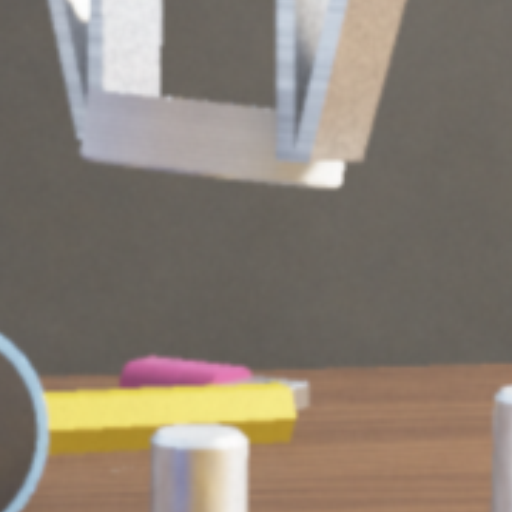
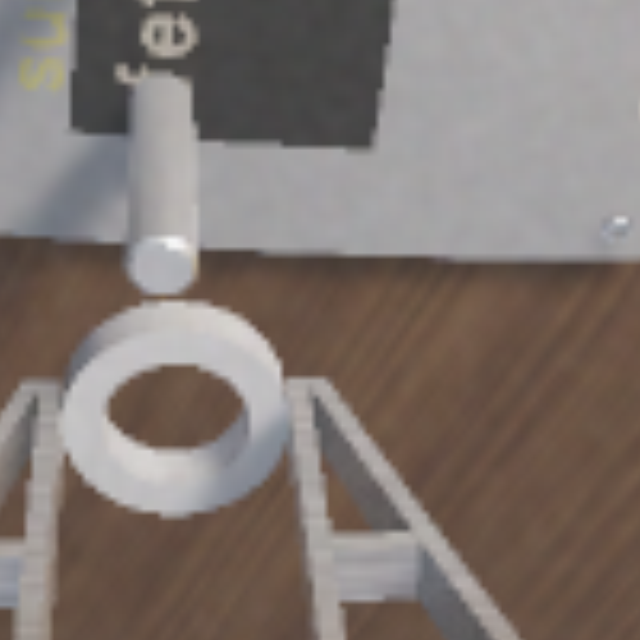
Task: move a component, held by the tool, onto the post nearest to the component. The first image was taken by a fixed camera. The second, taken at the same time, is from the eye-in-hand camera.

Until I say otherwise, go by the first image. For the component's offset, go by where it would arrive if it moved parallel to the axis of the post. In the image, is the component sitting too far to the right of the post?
Yes
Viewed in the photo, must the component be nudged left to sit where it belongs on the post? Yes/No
Yes
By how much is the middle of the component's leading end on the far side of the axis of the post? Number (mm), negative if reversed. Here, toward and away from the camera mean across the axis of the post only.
-0.8
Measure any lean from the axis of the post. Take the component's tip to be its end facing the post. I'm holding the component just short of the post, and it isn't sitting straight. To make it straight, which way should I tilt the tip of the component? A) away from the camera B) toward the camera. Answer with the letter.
A
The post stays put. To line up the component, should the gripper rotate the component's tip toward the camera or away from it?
Rotate the tip 3.2° away from the camera.
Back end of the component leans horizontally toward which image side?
Right
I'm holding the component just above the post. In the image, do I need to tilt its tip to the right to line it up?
Yes
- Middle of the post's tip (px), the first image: (198, 431)
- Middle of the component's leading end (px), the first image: (210, 172)
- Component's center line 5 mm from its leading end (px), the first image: (217, 109)
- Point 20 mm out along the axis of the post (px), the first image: (202, 183)
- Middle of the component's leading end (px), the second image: (173, 393)
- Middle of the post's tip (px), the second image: (162, 270)
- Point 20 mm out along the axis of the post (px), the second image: (163, 387)
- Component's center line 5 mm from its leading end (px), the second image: (175, 422)
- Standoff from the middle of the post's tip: 20.9 mm
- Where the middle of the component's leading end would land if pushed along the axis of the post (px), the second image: (171, 270)
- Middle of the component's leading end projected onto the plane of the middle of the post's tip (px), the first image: (206, 433)
